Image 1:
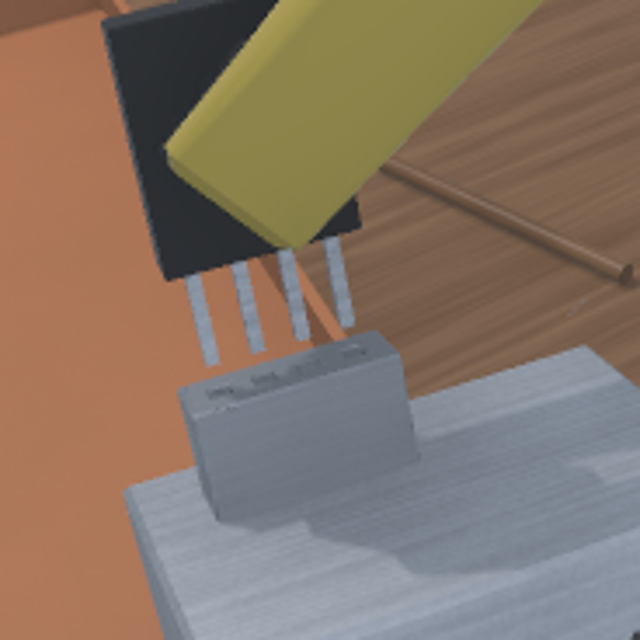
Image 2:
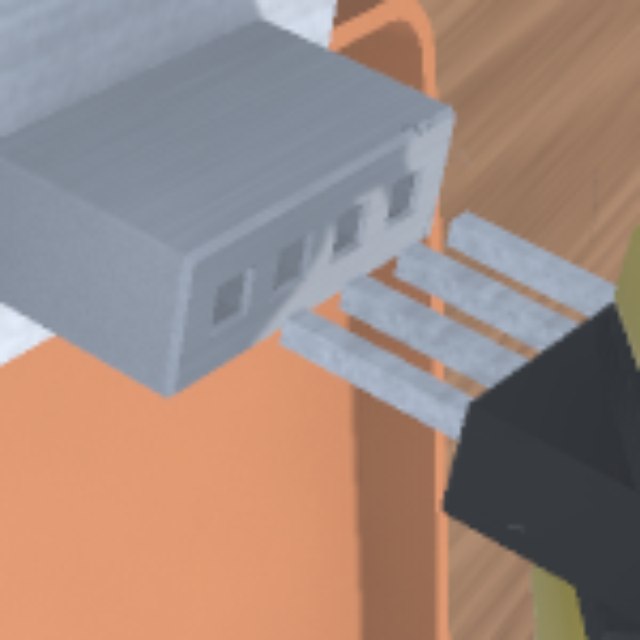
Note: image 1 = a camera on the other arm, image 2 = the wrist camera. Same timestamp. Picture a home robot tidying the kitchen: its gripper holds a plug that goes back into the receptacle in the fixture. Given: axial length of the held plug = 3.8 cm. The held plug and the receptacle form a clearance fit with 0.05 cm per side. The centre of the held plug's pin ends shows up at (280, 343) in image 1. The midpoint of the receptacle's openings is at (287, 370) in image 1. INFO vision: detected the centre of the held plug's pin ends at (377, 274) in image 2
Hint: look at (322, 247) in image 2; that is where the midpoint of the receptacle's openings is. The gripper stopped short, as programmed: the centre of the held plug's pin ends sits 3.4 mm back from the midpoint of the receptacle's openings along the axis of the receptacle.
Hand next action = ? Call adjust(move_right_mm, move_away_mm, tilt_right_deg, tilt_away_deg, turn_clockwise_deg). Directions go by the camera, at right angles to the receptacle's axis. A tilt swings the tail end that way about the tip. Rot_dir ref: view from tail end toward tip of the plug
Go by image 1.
adjust(0.1, 0.1, 0, 0, -2)
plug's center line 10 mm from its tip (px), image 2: (544, 360)
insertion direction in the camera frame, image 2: [-0.76, -0.44, 0.48]
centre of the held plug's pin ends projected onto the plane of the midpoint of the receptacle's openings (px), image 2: (324, 246)
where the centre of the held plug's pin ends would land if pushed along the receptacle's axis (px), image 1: (286, 371)
